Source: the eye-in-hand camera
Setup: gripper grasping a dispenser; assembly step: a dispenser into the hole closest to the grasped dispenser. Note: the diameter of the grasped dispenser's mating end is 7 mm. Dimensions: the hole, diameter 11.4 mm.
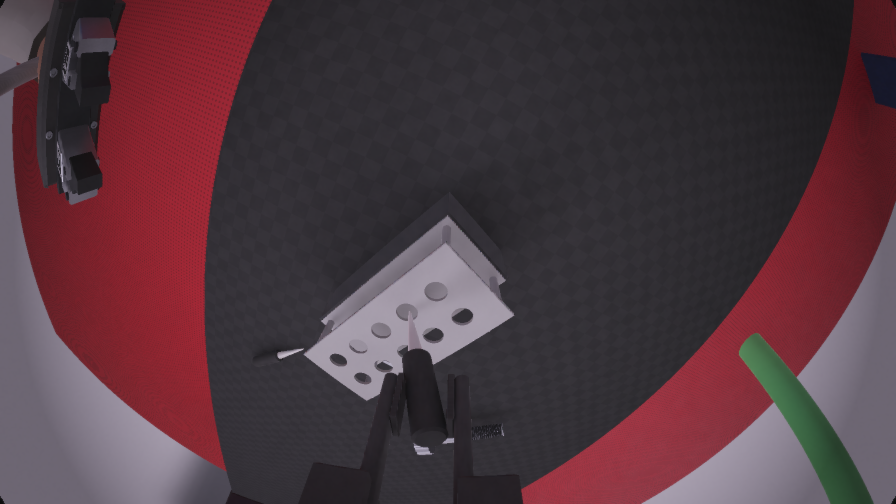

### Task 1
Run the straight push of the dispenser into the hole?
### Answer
No. Swing the dispenser's tail end 11° left and 5° away from the camera, pivoting on its tip. Then push it straight in.
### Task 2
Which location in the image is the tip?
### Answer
[409, 312]
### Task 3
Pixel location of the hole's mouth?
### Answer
[406, 312]
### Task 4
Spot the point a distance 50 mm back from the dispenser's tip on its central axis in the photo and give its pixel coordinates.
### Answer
[420, 383]
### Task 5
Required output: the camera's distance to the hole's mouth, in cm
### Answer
16.4 cm
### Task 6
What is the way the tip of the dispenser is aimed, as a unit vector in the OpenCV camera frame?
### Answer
[-0.18, -0.39, 0.90]
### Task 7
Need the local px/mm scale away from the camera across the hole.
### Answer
1.5
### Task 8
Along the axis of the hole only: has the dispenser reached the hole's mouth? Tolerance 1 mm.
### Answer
Yes
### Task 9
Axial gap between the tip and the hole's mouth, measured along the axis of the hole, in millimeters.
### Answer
0.3 mm
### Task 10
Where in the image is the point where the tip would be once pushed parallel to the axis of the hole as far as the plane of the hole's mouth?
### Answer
[409, 311]
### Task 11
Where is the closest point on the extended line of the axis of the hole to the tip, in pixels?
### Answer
[406, 312]
